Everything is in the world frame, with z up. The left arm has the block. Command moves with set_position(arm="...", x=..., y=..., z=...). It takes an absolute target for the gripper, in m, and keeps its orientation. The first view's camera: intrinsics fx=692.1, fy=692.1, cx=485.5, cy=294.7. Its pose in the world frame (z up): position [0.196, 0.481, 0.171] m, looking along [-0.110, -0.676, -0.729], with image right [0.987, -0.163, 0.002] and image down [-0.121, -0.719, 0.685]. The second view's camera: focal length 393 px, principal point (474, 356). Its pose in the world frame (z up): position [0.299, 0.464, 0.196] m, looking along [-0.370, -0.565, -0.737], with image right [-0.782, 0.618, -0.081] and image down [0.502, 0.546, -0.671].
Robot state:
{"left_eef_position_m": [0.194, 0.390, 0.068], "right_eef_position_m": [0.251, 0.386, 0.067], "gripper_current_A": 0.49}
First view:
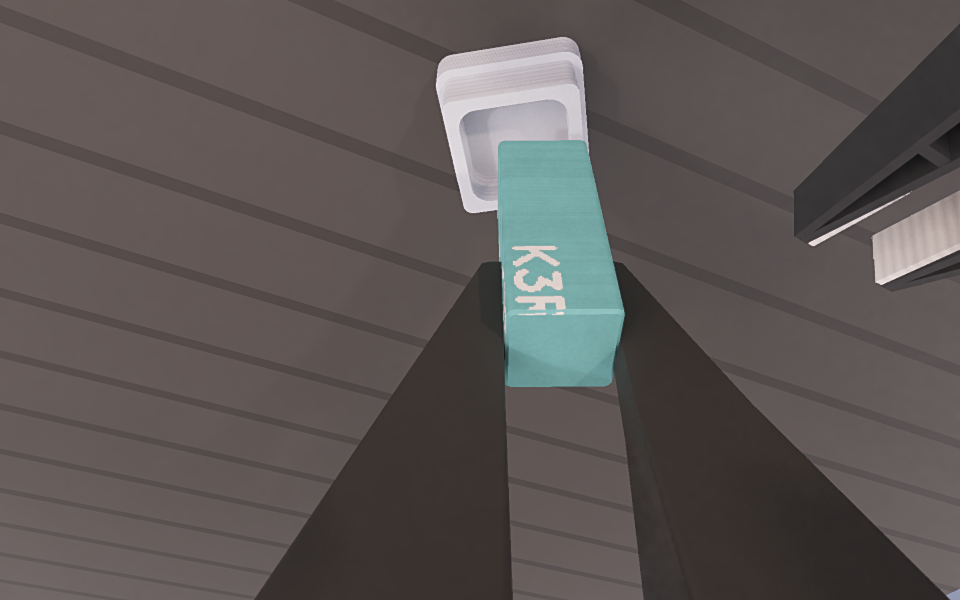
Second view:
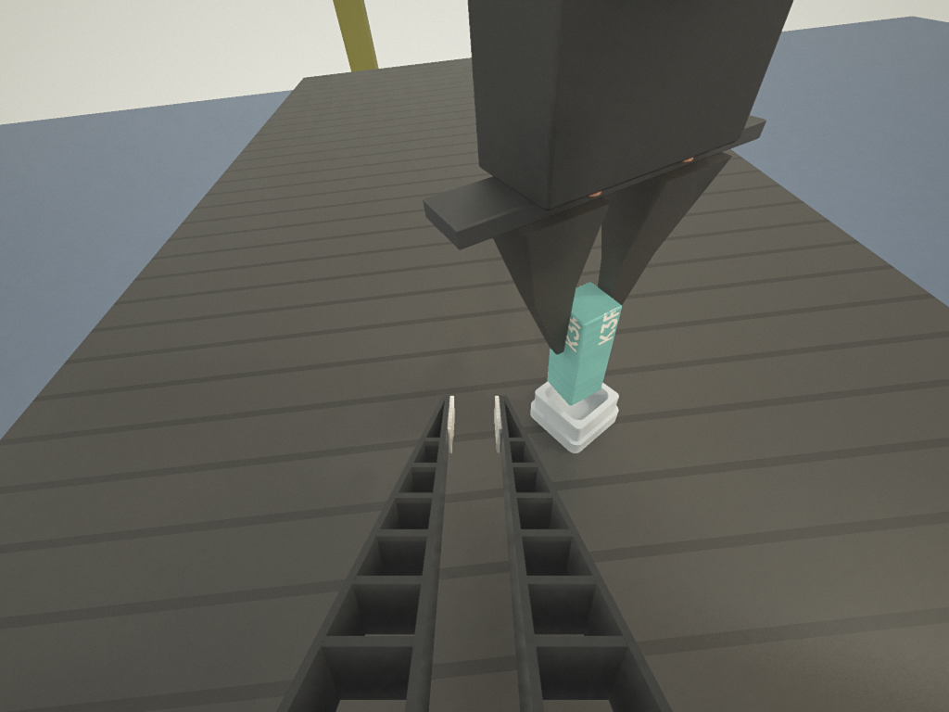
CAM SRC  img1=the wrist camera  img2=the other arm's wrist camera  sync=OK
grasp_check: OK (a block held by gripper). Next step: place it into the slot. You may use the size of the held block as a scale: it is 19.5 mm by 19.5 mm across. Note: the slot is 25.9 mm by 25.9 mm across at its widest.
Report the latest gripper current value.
0.49 A
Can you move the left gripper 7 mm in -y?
set_position(arm="left", x=0.194, y=0.383, z=0.068)
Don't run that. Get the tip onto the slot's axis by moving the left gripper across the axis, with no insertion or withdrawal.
set_position(arm="left", x=0.189, y=0.389, z=0.068)
